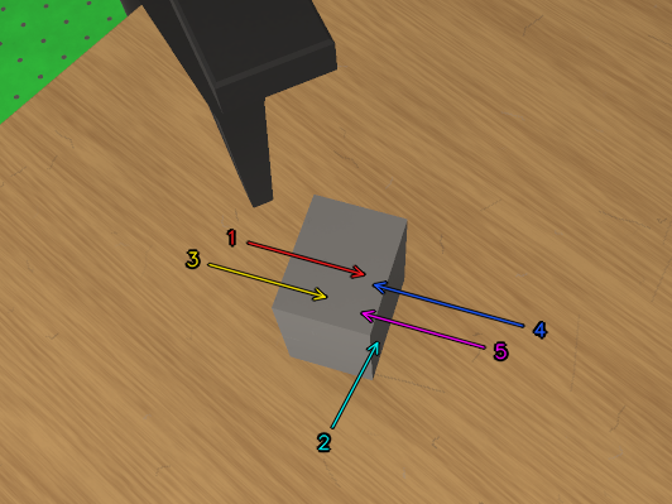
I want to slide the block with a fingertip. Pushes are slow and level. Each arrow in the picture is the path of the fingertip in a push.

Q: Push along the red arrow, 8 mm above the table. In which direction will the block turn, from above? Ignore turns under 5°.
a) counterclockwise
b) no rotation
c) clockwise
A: c
